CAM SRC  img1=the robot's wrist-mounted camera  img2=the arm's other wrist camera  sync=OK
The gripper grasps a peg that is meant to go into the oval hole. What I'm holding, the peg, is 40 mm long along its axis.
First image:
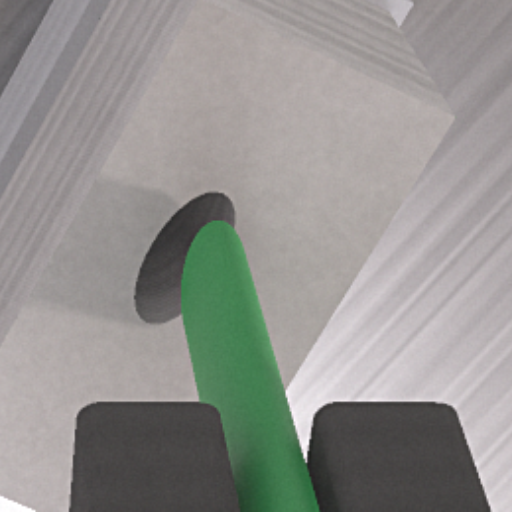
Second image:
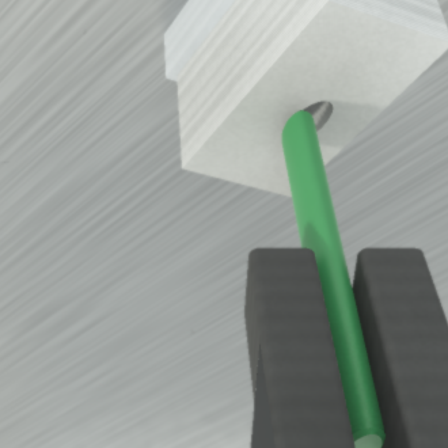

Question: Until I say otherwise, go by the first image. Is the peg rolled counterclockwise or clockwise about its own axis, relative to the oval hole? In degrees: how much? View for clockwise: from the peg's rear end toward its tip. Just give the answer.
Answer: Counterclockwise, 25.7°
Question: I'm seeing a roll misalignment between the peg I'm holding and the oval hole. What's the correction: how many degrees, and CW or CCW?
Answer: 25.7° CW
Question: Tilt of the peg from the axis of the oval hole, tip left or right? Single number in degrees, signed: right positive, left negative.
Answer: 1.4
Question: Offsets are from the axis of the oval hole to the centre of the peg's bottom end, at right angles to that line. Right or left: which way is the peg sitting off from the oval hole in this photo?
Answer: right
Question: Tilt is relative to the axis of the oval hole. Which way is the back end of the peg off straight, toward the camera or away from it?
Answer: Toward the camera, by 1.5°.
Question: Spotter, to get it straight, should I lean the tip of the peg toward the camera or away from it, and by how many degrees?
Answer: Toward the camera, 1.5°
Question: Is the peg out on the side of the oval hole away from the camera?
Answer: Yes
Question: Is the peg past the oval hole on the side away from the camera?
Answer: Yes
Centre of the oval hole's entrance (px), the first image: x=184, y=258
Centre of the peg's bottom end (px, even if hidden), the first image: x=213, y=287
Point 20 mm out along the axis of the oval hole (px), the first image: x=233, y=437
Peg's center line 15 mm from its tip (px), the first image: x=245, y=417
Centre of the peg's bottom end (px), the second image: x=297, y=130
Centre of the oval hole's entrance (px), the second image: x=306, y=123
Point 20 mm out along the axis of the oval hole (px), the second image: x=331, y=254
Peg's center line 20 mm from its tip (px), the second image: x=325, y=266
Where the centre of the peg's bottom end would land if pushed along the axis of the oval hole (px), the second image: x=295, y=119
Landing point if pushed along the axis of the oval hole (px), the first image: x=209, y=272
